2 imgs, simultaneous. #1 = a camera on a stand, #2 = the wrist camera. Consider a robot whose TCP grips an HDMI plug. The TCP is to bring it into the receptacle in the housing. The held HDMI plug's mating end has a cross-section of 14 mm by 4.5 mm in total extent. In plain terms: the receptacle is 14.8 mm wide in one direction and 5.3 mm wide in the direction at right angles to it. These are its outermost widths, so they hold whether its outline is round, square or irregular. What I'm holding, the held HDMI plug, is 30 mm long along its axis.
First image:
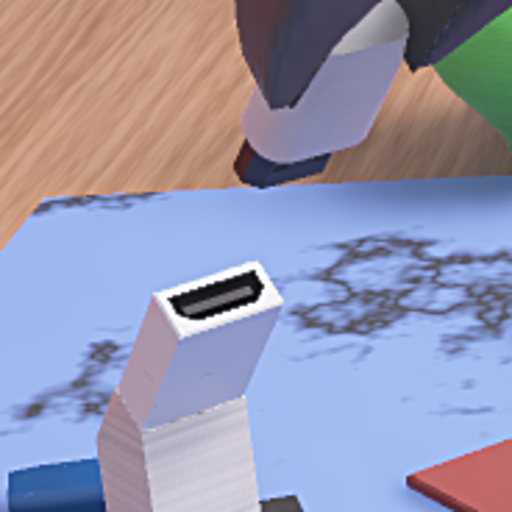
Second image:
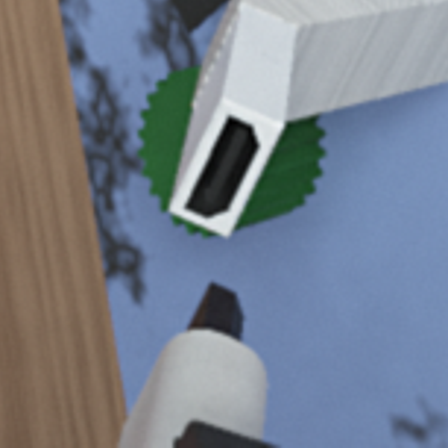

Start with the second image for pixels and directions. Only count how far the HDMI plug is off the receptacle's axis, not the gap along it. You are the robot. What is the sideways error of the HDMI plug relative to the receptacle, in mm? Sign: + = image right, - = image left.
+1.2 mm
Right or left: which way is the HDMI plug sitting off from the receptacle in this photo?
right
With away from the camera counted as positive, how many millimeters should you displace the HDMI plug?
0.9 mm
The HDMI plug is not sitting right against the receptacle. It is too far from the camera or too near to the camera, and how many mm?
Too near to the camera, by 0.9 mm.
